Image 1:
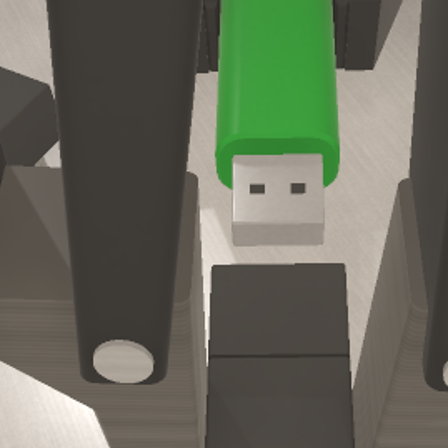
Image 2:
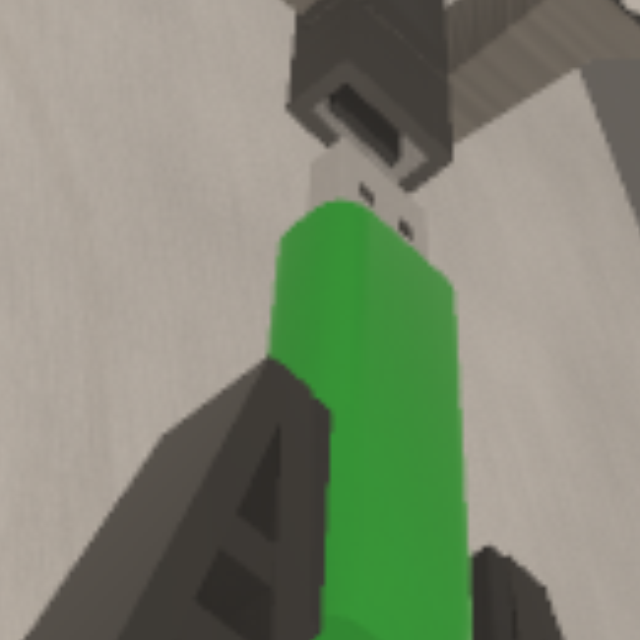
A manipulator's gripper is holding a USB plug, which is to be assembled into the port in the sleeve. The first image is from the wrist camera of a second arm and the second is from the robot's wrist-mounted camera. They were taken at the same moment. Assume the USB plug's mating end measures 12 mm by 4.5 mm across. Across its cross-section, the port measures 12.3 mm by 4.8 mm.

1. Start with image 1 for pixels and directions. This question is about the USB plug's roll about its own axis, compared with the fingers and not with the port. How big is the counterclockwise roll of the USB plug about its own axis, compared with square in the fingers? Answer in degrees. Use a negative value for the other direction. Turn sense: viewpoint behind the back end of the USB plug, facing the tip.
0
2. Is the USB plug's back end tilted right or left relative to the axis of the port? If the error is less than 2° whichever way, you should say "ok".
ok
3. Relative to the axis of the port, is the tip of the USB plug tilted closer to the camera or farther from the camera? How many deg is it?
0°
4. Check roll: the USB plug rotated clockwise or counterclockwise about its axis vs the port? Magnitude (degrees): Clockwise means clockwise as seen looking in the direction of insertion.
0°
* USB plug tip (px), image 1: (278, 235)
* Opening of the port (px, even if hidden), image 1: (278, 287)
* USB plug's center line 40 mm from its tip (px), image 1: (276, 28)
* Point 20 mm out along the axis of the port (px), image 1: (277, 169)
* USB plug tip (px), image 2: (369, 186)
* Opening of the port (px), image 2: (370, 134)
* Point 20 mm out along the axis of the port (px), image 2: (367, 267)
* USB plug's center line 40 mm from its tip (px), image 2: (361, 532)
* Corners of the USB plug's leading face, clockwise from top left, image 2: (309, 161), (343, 134), (428, 211), (394, 237)
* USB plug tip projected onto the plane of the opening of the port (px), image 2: (370, 134)
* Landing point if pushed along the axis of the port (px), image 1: (278, 287)
